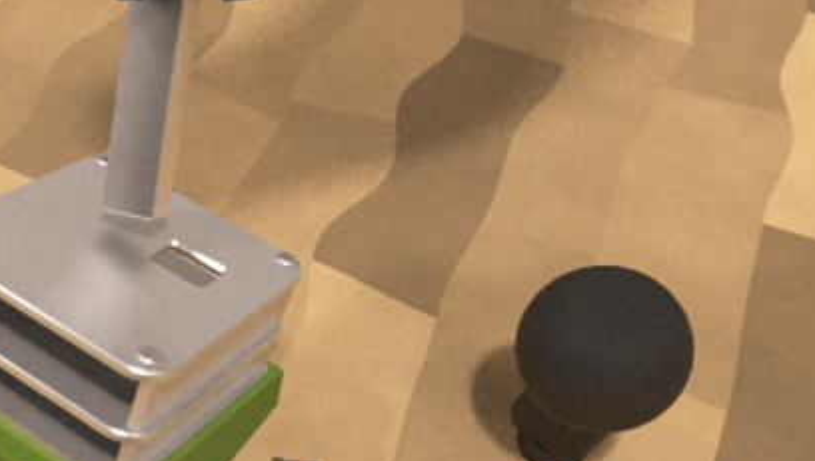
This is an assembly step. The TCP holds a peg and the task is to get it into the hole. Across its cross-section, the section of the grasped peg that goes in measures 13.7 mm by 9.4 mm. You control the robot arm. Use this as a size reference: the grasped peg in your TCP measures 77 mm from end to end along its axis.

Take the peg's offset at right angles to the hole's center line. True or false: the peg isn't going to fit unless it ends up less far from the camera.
True

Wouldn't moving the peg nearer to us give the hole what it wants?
Yes

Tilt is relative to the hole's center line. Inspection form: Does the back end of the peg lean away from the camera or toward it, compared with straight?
The back end leans 20° away from the camera.

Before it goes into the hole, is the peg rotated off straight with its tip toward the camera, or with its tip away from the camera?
It's rotated with its tip toward the camera.

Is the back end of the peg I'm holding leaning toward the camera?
No.

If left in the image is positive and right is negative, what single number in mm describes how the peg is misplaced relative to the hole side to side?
+15.0 mm

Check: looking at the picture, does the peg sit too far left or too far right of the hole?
Too far left

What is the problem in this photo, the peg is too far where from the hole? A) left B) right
A

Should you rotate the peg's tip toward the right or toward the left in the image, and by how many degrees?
Toward the left, 7°

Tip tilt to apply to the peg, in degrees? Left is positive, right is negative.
+7°

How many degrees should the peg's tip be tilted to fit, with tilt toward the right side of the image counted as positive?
-7°
